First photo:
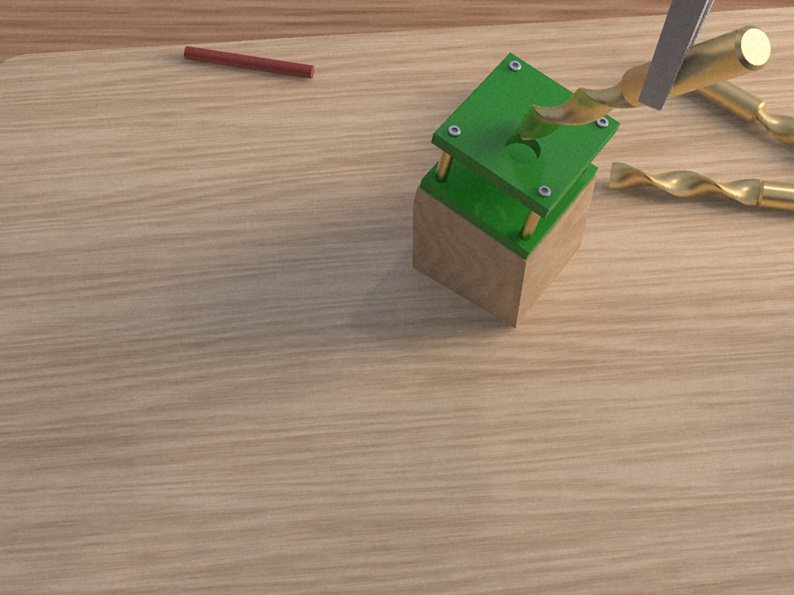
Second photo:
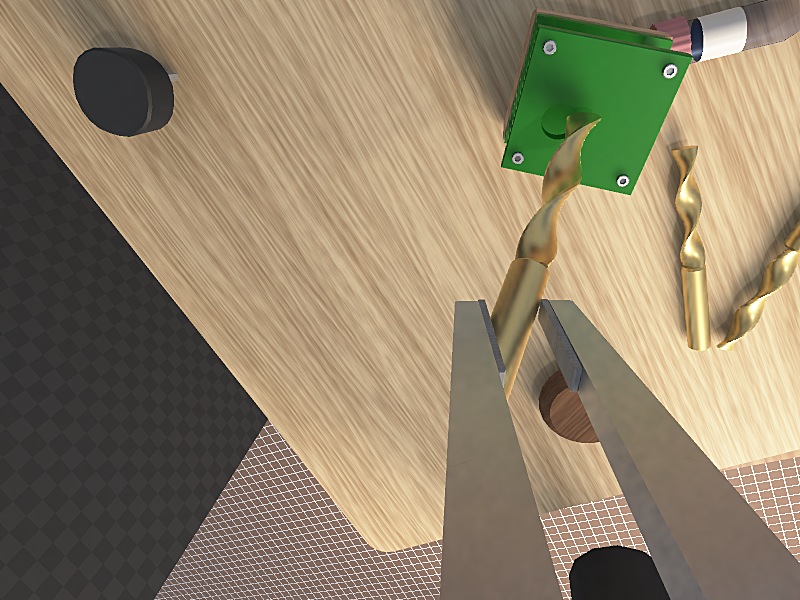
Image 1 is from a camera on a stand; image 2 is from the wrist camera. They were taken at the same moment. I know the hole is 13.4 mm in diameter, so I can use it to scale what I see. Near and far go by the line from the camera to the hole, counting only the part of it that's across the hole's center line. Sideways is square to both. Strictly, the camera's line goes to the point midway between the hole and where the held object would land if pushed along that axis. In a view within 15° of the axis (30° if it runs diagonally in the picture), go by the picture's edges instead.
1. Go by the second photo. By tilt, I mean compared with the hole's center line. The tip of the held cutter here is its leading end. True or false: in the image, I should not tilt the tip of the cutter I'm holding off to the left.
False
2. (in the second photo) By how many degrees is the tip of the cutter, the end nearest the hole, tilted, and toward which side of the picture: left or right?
21.4° to the right
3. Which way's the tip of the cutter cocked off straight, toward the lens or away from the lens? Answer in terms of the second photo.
Toward
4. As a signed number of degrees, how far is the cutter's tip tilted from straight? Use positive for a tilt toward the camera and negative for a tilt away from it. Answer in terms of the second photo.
+21.8°
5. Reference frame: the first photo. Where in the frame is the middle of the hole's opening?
(523,148)
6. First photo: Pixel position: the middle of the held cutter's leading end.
(527,124)
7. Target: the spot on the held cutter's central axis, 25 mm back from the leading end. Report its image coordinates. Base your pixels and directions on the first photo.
(563,112)
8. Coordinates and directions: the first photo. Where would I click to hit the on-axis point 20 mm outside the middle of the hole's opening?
(535,115)
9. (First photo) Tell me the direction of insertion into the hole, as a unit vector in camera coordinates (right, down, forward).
[-0.12, 0.47, 0.87]
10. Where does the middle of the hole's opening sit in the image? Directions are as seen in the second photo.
(559,121)
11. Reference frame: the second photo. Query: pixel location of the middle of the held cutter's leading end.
(583,118)
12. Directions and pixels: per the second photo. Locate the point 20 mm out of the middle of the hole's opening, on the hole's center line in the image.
(561,138)
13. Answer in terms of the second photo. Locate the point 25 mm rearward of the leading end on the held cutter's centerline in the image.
(565,169)
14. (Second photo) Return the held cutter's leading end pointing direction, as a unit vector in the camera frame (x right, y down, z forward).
[0.38, -0.84, 0.39]
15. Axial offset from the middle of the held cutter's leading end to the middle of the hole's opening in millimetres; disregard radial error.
3.9 mm
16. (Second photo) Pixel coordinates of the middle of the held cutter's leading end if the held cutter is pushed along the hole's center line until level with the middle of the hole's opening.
(582,115)
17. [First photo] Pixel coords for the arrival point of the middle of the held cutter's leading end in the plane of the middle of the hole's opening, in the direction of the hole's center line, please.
(525,130)
